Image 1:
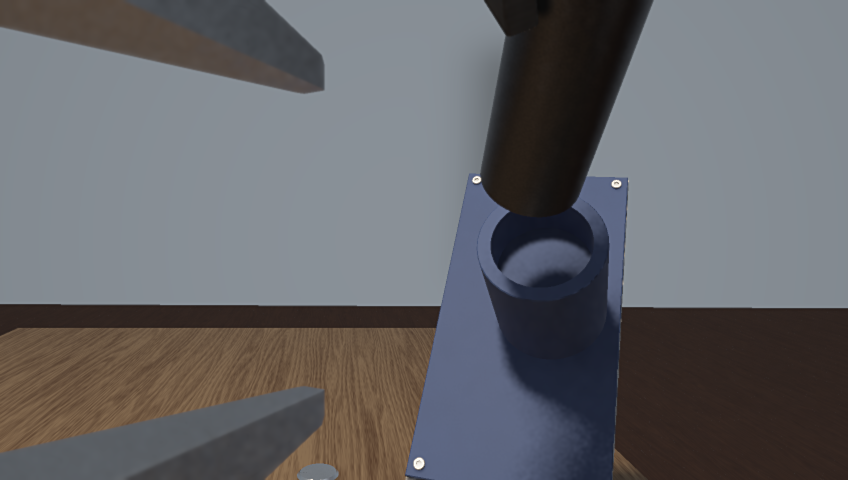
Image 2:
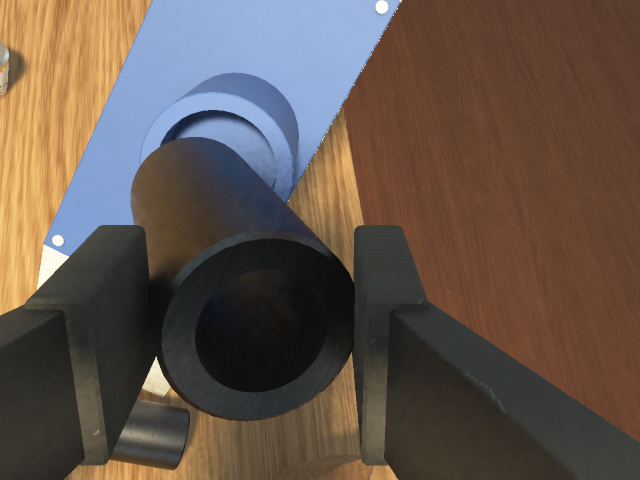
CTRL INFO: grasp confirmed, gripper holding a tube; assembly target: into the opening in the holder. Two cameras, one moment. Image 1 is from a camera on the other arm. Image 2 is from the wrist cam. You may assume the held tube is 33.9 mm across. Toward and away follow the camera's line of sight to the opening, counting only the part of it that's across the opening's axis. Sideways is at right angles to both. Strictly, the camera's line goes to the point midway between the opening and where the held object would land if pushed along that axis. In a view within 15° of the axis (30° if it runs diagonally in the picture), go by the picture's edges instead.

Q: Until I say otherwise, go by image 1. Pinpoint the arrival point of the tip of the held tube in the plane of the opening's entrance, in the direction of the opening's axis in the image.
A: [539, 239]

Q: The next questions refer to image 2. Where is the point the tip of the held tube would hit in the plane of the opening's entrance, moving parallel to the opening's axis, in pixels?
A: [215, 165]

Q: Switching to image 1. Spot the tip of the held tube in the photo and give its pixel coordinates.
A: [530, 178]

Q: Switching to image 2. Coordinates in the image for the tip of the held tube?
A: [194, 198]

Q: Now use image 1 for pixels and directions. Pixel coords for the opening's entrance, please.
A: [541, 242]

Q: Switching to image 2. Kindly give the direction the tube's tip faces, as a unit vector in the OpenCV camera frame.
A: [-0.30, -0.31, 0.90]

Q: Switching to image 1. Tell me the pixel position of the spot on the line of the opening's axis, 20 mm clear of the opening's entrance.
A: [537, 213]

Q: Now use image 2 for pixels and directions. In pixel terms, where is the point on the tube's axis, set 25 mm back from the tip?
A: [208, 226]

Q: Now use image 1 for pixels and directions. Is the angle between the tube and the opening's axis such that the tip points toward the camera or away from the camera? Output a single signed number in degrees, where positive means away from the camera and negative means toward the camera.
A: -6

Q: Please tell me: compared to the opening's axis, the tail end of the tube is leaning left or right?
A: right

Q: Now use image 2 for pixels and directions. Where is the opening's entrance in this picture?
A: [216, 170]

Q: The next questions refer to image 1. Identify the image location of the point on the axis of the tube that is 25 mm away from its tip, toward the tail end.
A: [546, 121]

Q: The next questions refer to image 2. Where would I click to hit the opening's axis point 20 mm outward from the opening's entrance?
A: [206, 186]

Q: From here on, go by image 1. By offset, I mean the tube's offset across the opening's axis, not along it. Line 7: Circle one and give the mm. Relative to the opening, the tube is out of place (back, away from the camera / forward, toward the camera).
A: Back, away from the camera, 2 mm

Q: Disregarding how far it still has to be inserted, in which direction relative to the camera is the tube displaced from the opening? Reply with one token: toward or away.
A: away
